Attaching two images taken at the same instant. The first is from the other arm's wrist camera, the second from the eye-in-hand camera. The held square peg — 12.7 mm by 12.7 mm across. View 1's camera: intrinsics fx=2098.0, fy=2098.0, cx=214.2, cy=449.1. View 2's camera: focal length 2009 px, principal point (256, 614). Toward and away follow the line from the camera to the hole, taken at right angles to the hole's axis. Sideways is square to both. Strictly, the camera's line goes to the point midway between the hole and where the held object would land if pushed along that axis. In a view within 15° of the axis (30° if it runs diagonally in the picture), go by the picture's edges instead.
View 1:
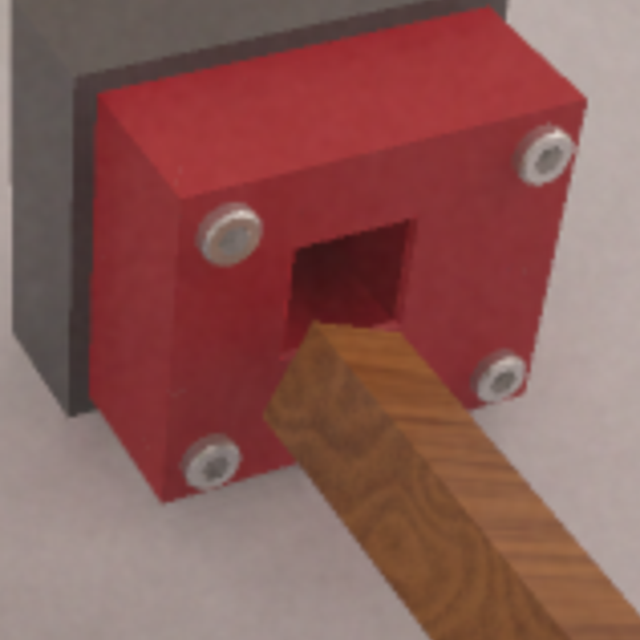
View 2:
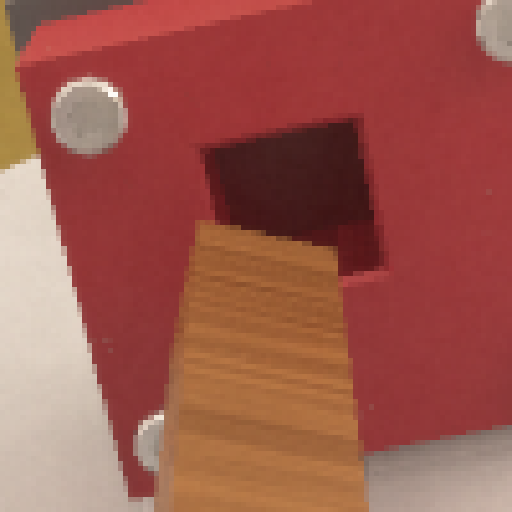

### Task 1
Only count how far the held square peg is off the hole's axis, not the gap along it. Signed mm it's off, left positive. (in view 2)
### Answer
4 mm

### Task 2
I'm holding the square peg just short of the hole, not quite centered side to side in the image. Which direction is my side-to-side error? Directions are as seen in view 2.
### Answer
Leftward.

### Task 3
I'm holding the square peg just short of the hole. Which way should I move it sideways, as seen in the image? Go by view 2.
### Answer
Right.

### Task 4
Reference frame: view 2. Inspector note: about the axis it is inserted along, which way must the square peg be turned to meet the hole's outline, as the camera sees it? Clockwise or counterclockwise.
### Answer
counterclockwise

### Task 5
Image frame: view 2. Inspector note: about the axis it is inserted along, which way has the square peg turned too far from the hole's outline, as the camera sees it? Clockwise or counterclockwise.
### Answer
clockwise

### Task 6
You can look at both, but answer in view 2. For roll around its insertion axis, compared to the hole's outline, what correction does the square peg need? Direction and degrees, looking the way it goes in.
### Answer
Counterclockwise 24°

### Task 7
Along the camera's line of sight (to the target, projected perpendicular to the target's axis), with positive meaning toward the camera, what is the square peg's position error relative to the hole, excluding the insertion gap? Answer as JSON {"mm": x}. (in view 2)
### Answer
{"mm": -6}

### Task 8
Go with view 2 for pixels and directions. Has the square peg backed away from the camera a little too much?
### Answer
Yes
